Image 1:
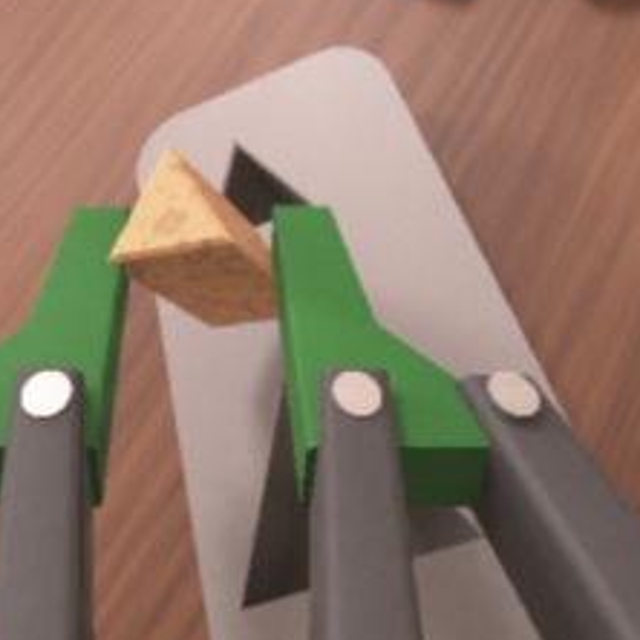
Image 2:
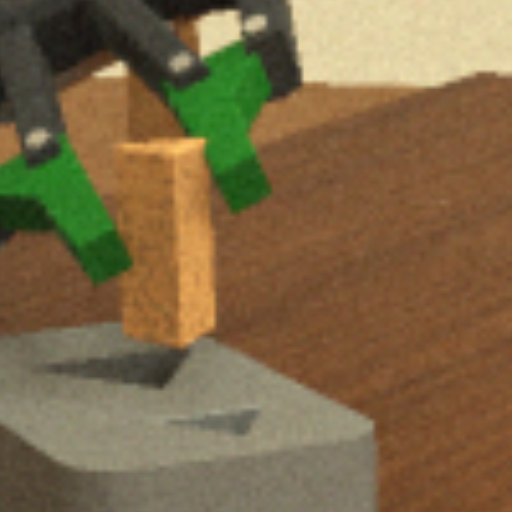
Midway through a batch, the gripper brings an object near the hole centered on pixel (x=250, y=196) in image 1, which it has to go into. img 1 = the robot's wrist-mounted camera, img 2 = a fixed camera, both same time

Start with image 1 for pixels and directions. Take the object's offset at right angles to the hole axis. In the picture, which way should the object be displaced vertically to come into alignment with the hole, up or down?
Up

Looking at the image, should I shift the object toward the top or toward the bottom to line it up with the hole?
Shift it toward the top of the image.

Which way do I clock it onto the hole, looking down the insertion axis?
Counterclockwise

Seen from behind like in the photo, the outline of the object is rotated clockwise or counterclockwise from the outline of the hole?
clockwise

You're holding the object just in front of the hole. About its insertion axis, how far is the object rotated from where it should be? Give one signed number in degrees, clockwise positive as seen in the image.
+12°

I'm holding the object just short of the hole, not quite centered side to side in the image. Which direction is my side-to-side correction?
Leftward.

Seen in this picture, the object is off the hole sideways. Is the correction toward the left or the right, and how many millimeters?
Toward the left, 4.7 mm

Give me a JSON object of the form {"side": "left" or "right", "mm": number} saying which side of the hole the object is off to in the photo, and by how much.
{"side": "right", "mm": 4.7}
